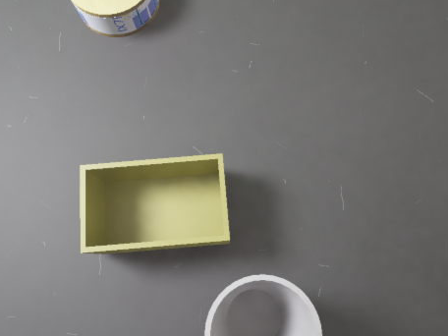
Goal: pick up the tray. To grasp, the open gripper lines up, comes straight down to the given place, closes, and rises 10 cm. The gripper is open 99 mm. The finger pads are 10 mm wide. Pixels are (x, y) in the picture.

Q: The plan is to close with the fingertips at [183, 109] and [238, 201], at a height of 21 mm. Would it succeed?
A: No.
